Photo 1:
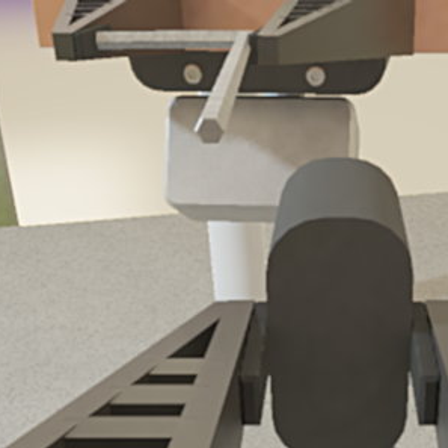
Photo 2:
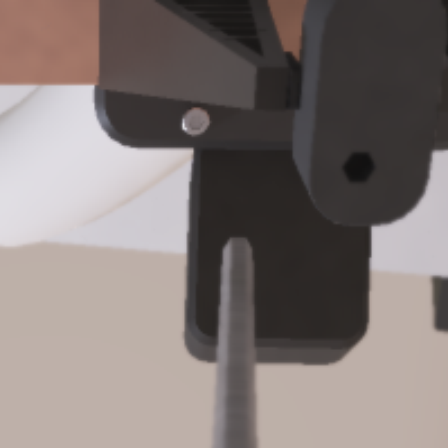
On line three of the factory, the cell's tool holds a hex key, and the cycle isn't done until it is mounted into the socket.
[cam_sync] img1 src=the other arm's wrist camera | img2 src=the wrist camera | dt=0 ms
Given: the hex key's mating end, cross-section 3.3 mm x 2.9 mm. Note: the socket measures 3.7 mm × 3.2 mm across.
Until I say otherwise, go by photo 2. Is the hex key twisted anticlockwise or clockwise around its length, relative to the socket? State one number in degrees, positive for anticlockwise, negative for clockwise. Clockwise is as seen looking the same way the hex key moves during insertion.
0
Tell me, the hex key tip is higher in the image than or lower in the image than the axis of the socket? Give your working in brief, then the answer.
Tip at (237, 249), socket at (359, 167)
Gap along the axis ≈ 1.4 mm
Pushed straight in, it lands at (237, 246)
Its miss has a component of 81.6 px toward the bottom of the picture
Scale that way ≈ 8.87 px/mm
Offset = 81.6 / 8.87 = 9.2 mm
Answer: Lower
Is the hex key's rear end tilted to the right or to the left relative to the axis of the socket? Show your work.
Tip at (237, 249)
50 mm back along its center line: (235, 406)
If it were straight, that would be at (268, 409)
The difference has a component of 33.3 px to the left
At about 12.65 px/mm, that's 33.3 / 12.65 = 2.6 mm
Its rear end leans asin(2.6 / 50) = 3° that way, so its tip points to the right
Answer: Left
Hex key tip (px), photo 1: (209, 130)
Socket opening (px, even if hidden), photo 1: (328, 216)
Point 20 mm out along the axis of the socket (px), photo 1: (330, 169)
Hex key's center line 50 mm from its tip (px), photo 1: (235, 62)
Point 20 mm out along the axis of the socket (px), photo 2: (386, 207)
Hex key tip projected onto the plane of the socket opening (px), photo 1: (207, 133)
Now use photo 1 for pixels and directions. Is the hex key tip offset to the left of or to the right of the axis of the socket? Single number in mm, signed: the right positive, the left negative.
-15.0
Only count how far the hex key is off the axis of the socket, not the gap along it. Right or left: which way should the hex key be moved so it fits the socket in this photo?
right
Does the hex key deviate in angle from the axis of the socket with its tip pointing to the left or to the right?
Right
